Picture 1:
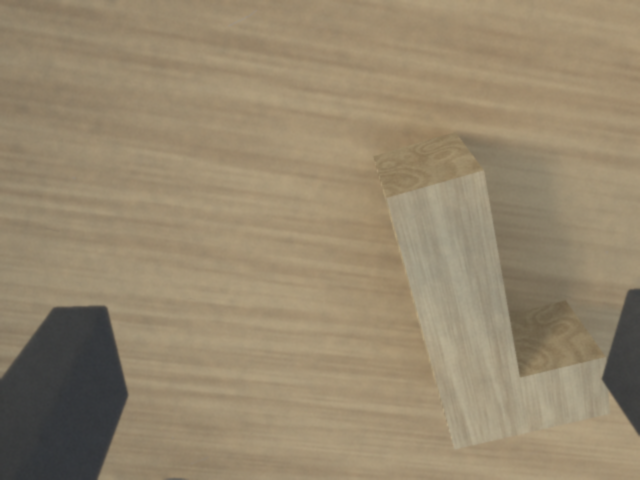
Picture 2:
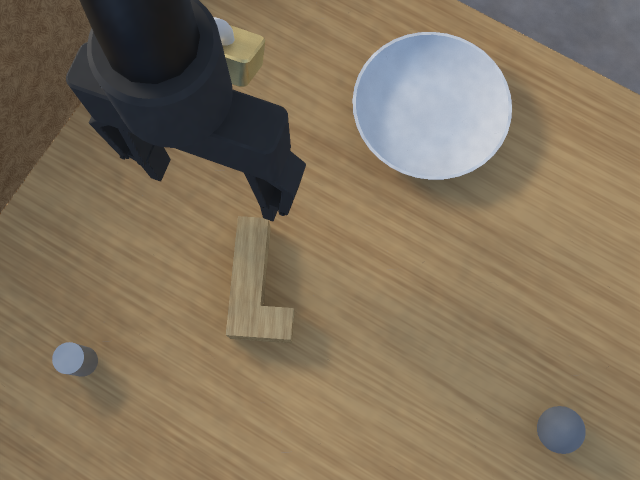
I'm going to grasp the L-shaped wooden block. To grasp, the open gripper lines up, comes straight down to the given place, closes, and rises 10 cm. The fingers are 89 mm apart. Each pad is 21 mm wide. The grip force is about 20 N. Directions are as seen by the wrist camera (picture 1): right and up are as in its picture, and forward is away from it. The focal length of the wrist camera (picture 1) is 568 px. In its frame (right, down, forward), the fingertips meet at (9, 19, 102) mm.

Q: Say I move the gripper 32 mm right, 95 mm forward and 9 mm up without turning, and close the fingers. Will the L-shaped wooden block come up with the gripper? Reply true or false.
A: true

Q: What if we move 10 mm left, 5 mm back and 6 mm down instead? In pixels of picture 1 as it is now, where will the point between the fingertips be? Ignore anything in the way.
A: (310, 386)

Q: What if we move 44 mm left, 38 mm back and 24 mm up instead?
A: (7, 199)

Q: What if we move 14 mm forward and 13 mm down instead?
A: (362, 395)

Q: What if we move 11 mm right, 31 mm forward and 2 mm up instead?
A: (404, 310)
